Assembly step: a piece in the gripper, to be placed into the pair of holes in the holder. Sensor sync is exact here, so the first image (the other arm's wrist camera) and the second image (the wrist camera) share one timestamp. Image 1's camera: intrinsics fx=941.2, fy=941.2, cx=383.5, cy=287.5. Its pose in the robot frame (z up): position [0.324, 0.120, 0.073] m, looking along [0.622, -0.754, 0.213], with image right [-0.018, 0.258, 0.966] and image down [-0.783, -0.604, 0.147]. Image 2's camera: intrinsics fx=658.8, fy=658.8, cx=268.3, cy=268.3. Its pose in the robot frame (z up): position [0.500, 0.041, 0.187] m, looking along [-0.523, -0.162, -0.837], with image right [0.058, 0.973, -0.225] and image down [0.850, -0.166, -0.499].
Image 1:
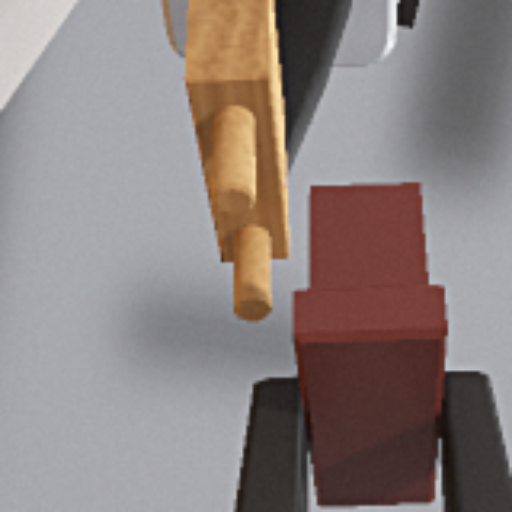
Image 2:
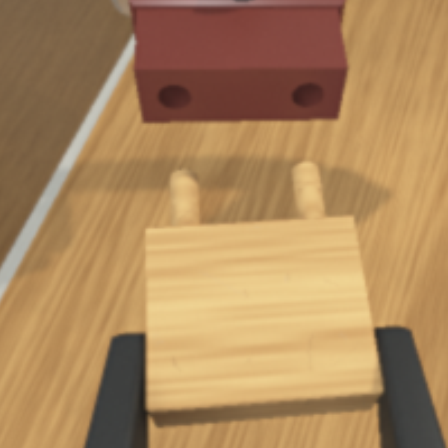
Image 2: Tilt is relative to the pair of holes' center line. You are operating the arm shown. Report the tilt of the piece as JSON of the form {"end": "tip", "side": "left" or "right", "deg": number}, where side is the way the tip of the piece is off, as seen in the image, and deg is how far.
{"end": "tip", "side": "left", "deg": 2}

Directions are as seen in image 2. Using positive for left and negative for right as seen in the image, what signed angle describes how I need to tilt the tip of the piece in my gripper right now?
-2°

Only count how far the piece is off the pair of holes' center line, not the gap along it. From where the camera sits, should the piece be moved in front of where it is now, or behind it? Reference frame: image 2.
in front

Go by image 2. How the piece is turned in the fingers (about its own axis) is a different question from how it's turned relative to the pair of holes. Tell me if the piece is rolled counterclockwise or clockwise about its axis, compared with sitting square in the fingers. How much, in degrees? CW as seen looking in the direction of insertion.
clockwise, 1°

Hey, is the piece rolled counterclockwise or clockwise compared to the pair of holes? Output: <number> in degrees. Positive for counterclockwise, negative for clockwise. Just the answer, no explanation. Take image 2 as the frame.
1

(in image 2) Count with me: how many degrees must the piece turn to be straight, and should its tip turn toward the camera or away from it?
3 degrees, away from the camera.

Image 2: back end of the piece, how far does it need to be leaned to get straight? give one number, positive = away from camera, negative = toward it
-3°

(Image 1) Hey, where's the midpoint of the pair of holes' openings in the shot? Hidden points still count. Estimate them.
x=368, y=283

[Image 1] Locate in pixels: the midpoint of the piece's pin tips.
x=243, y=261

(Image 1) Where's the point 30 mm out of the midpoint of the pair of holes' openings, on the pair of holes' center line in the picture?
x=363, y=135

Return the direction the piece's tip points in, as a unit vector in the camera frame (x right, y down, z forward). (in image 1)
[0.09, 0.80, -0.59]

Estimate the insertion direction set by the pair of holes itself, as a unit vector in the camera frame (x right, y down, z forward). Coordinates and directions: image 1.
[0.04, 0.79, -0.62]

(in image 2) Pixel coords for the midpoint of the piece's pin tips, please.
x=244, y=171

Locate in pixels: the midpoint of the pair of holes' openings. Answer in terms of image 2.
x=241, y=96

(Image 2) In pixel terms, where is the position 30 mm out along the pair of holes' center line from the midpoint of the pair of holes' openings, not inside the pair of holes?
x=249, y=226

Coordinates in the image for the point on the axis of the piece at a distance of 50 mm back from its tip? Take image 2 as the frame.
x=265, y=403

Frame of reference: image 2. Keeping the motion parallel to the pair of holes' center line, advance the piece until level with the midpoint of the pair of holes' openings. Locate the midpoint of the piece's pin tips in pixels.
x=243, y=156

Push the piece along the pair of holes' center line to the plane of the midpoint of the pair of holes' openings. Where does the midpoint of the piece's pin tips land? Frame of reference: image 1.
x=242, y=284
